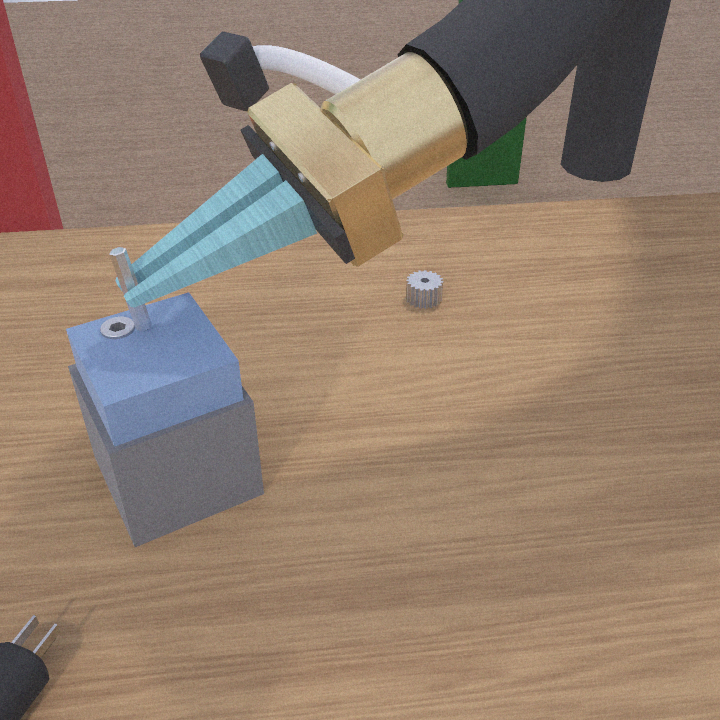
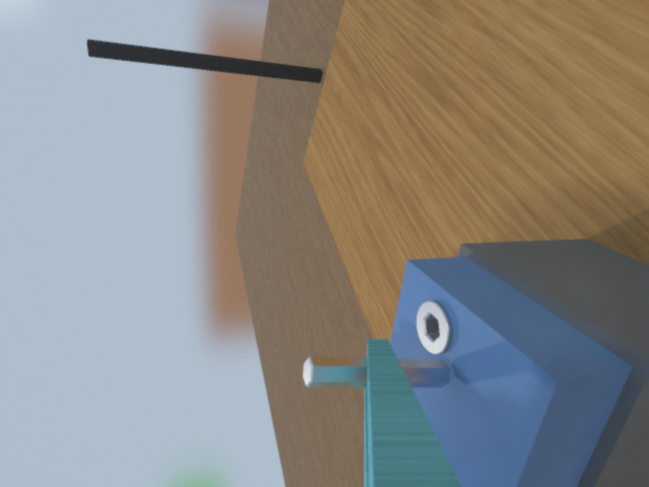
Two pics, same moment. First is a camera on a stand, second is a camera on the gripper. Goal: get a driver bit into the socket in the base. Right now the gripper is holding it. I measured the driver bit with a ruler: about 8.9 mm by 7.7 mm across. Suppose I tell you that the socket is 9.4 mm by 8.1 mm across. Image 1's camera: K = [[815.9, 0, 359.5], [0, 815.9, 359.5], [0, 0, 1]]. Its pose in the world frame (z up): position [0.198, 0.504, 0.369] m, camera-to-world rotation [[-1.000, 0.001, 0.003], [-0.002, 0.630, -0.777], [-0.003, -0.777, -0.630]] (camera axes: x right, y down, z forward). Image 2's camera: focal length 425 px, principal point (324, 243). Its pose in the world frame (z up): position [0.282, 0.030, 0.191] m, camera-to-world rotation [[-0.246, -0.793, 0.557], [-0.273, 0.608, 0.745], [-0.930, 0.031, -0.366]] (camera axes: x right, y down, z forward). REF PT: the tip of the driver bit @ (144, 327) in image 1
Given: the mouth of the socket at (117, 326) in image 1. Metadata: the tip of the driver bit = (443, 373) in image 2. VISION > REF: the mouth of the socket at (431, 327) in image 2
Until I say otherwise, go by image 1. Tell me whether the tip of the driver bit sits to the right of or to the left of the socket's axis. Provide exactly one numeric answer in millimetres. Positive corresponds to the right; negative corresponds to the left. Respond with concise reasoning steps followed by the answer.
Leading end at (144, 327), socket at (117, 326)
Gap along the axis ≈ 0.7 mm
Pushed straight in, it lands at (144, 328)
Its miss has a component of 26.1 px to the right
Scale that way ≈ 1.9 px/mm
Offset = 26.1 / 1.9 = 13.7 mm
So: 13.7
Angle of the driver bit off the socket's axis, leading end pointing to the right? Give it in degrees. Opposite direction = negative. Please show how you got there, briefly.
Leading end at (144, 327)
30 mm back along its center line: (127, 280)
If it were straight, that would be at (134, 281)
The difference has a component of 6.4 px to the left
At about 1.98 px/mm, that's 6.4 / 1.98 = 3.2 mm
Its tail end leans asin(3.2 / 30) = 6° that way, so its leading end points to the right
So: 6
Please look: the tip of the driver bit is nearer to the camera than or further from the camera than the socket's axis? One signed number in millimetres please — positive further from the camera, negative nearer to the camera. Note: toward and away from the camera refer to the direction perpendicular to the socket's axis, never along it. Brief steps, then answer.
Image 1: leading end at (144, 327), socket at (117, 326)
Image 2: leading end at (443, 373), socket at (431, 327)
Let g be the gap along the axis, d the offset away from image 1's camera, and s the offset to the right in image 1
s ≈ 13.7 mm
In image 1 it looks -3.9 mm out along the axis: 0.82 g + 0.57 d - 0.01 s = -3.9
In image 2 it looks -1.5 mm out along the axis: 0.82 g - 0.42 d - 0.38 s = -1.5
Solving: g = 0.7 mm, d = -7.5 mm
So: -7.5
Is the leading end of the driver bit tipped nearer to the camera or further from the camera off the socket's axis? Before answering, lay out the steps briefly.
If it were straight, the driver bit would be seen about 55° from end-on
It's seen about 60° from end-on
Its tail end leans 60 - 55 = 5° further from the camera, so its leading end points nearer to the camera
So: Nearer
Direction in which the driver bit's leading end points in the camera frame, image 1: [0.14, 0.80, 0.58]
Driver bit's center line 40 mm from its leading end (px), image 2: (330, 372)
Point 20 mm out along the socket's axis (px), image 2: (380, 333)
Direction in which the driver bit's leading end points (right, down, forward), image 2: [0.94, 0.11, 0.33]
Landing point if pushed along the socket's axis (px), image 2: (445, 373)
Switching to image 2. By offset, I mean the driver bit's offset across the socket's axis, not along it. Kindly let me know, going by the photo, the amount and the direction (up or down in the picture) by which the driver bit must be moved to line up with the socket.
Up, 15.4 mm
